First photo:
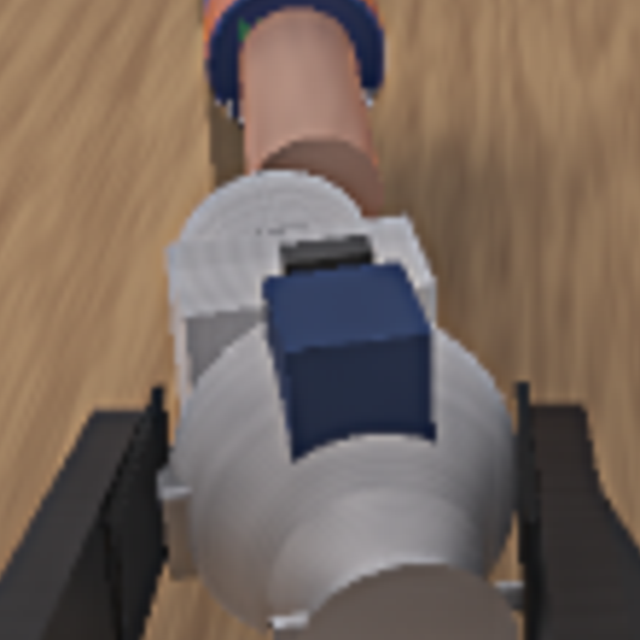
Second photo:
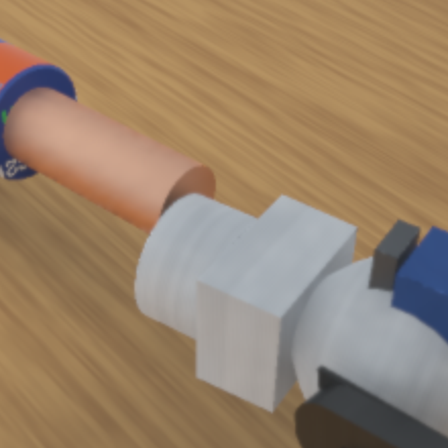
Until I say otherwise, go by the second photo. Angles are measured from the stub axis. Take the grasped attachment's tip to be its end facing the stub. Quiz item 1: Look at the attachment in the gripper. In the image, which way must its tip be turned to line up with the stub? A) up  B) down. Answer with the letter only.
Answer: A
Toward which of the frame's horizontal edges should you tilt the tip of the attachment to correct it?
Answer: Toward the top edge
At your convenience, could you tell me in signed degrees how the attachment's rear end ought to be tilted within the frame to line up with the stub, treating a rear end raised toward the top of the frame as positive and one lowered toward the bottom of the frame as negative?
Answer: -5°
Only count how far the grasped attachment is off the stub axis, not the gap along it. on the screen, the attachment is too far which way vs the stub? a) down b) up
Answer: a
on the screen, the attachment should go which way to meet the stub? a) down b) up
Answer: b
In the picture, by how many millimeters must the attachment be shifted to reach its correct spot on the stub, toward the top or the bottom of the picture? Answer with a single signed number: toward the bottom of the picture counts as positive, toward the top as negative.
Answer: -8 mm
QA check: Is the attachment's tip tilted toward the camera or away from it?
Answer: The tip is tilted 4° toward the camera.
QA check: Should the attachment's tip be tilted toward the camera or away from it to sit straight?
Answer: The tip should be tilted 4° away from the camera.
